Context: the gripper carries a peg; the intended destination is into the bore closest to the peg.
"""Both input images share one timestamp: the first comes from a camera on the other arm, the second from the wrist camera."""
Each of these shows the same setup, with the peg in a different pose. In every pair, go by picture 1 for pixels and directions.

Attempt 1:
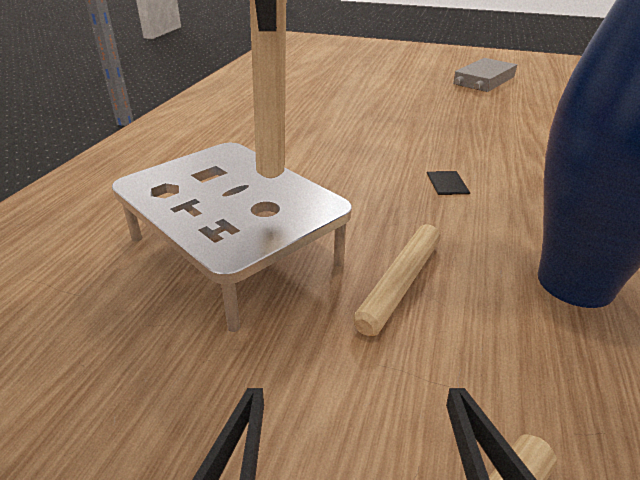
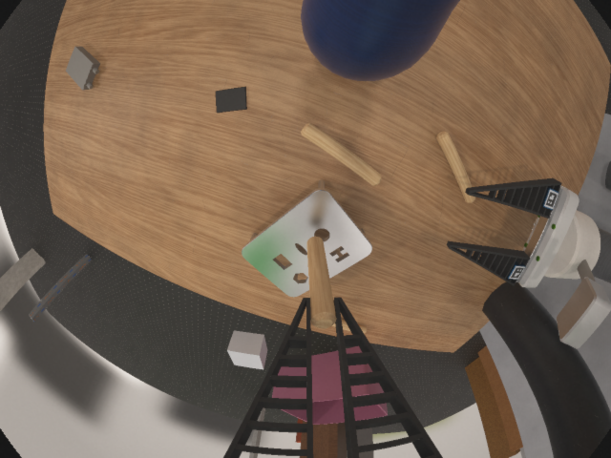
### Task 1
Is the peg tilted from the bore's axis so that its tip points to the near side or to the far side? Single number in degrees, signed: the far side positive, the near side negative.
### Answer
5

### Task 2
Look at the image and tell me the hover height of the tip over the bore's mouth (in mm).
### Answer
14.1 mm

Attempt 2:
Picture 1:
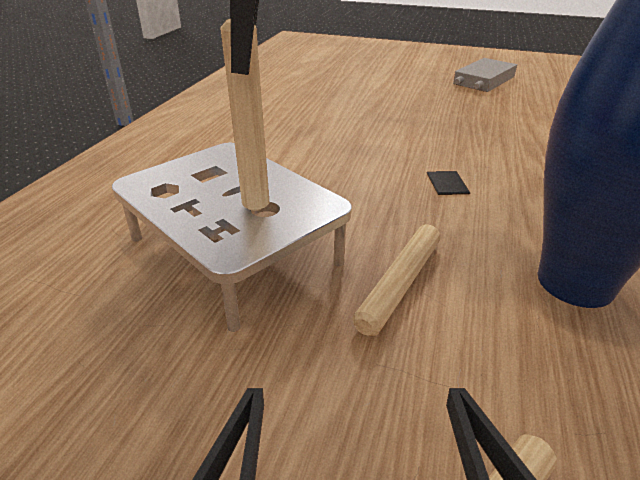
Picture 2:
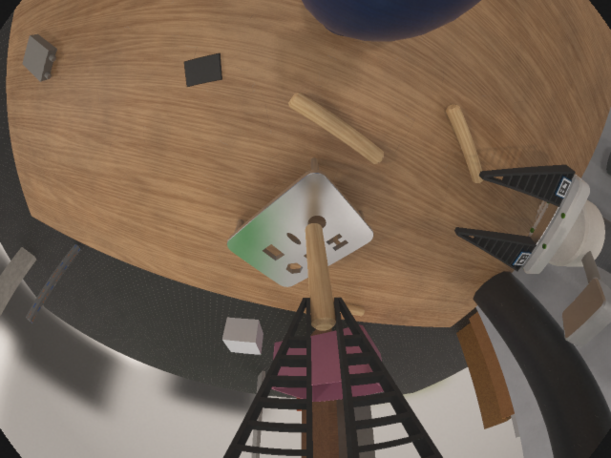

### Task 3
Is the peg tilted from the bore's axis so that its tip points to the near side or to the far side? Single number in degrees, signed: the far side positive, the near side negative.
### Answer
2

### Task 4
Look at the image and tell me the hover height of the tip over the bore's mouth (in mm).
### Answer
0.3 mm
